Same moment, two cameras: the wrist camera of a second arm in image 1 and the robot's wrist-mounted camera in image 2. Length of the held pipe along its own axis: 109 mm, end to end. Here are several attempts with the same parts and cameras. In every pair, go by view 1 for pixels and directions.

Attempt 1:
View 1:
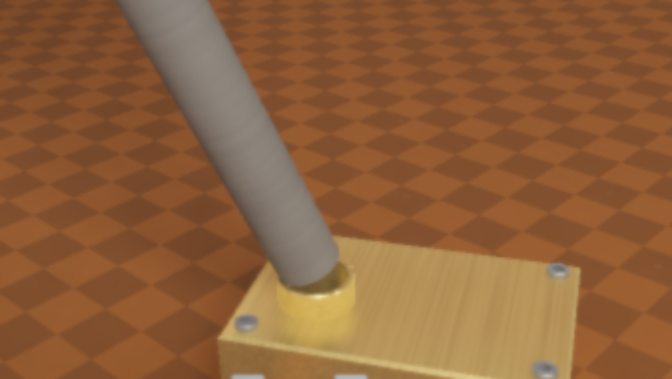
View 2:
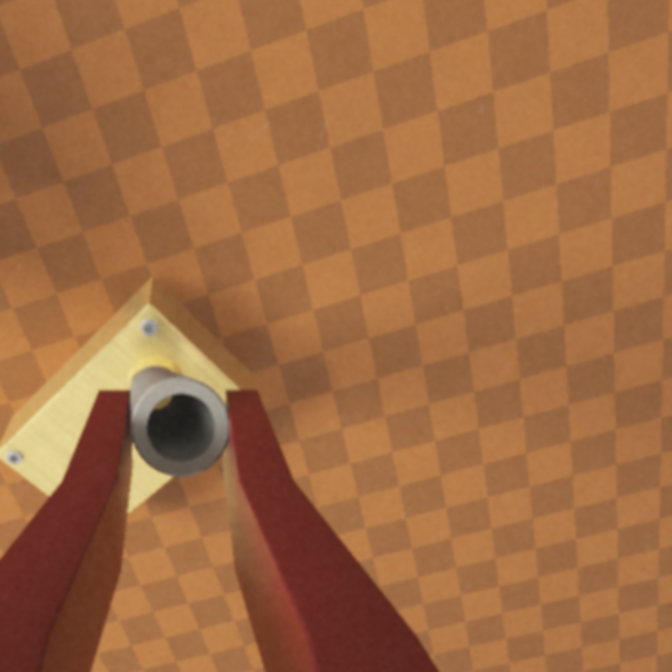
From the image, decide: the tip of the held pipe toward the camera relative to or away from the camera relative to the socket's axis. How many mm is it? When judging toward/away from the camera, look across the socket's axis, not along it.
0.7 mm toward

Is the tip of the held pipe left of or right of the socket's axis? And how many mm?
1.6 mm left

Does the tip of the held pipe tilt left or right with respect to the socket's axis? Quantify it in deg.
22° right

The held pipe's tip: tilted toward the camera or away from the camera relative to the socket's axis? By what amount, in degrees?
7° away
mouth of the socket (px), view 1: (315, 274)

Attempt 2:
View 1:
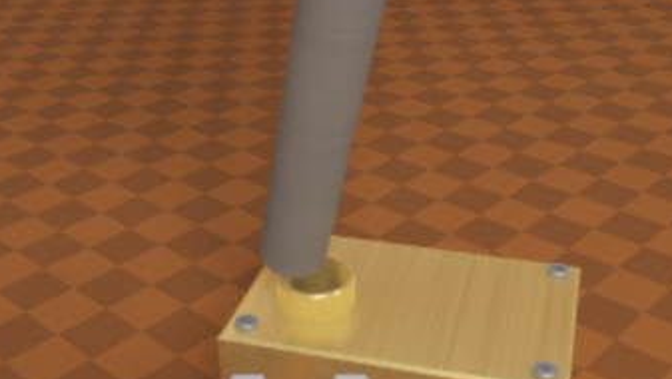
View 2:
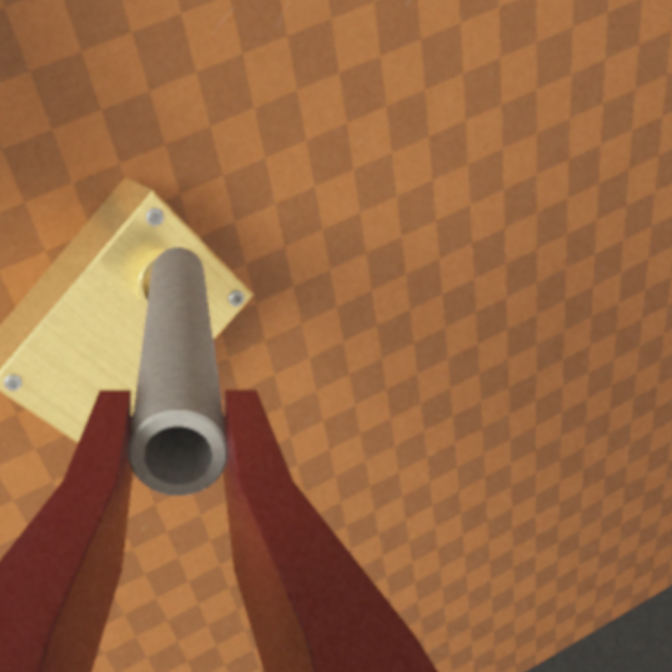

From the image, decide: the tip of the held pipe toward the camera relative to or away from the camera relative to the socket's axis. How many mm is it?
1.8 mm toward

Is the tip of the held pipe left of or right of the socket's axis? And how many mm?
5.4 mm left

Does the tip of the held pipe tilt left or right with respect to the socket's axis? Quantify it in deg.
9° left

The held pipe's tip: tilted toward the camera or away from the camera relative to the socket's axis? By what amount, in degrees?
18° away
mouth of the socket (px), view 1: (315, 274)

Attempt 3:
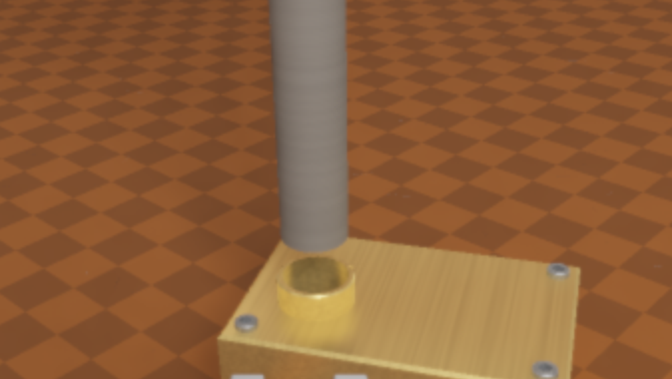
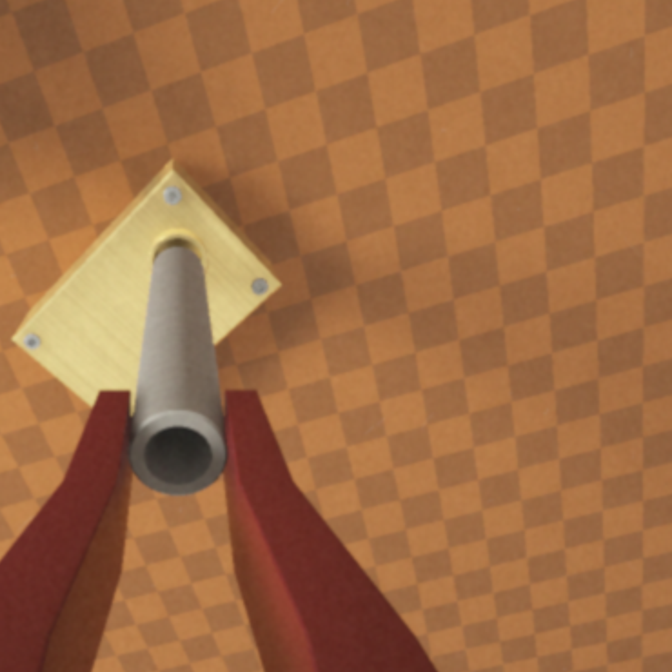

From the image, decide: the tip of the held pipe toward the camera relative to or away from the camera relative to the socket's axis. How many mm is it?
0.0 mm

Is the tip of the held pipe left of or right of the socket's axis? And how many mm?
0.0 mm

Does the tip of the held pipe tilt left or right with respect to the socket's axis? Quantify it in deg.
0°

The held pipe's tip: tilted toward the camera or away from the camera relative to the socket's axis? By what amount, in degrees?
0°
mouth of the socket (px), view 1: (315, 274)

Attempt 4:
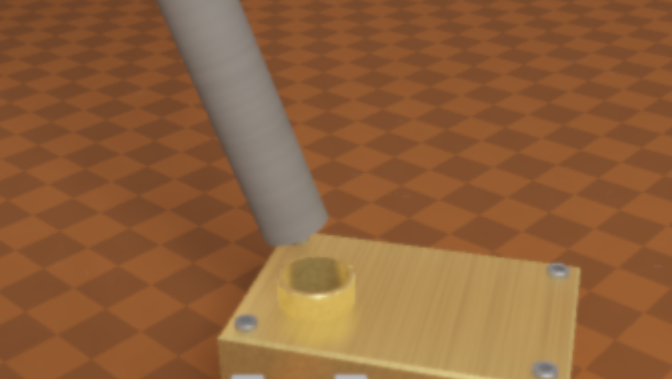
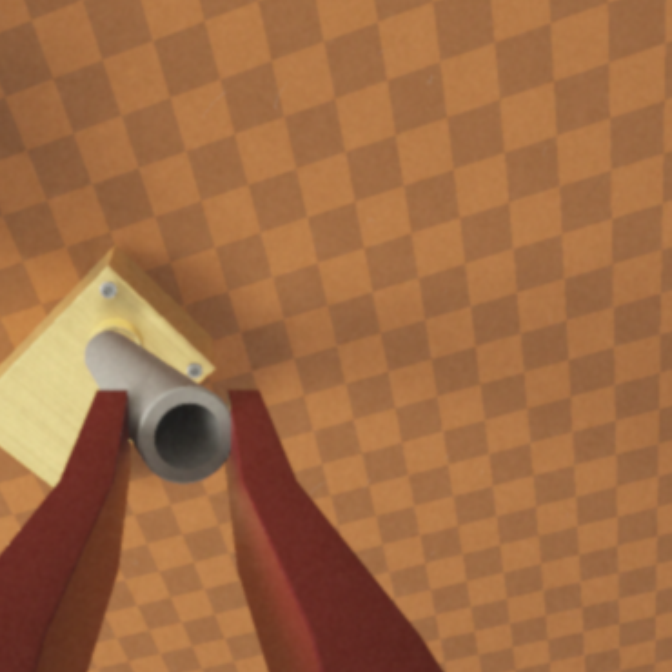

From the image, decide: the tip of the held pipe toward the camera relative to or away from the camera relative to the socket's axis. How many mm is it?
2.3 mm toward

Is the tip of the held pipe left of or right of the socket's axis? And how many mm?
4.4 mm left

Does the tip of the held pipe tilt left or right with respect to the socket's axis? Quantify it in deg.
19° right

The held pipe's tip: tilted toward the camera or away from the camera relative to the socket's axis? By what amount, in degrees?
4° toward
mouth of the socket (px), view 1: (315, 274)

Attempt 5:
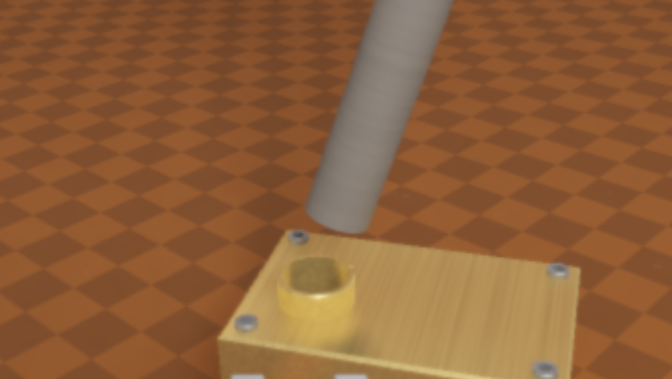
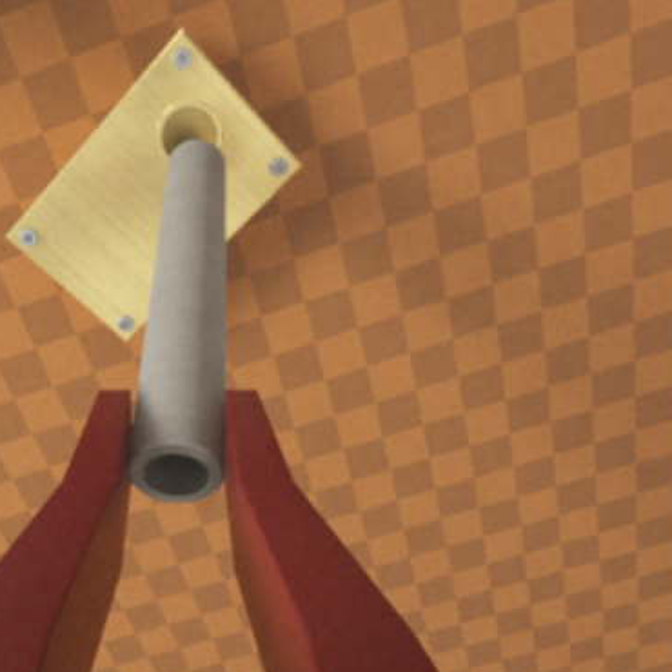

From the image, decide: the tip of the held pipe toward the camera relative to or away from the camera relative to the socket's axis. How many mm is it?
4.5 mm away

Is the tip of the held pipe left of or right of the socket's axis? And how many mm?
5.5 mm right

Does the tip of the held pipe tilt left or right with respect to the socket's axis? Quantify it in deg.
19° left

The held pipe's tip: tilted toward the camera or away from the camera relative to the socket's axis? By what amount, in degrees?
5° toward
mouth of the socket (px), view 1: (315, 274)
